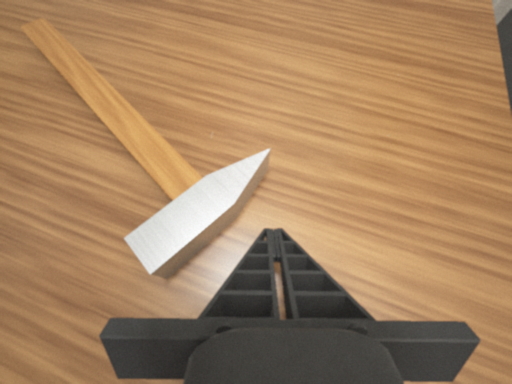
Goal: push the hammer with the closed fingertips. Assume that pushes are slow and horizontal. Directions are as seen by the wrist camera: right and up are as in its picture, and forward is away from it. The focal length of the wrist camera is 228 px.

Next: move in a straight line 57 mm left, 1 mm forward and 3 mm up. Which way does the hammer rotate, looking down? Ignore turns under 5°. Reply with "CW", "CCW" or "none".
CW

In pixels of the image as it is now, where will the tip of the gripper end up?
(167, 225)

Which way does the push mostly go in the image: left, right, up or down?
left

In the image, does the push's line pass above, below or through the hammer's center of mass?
Below it
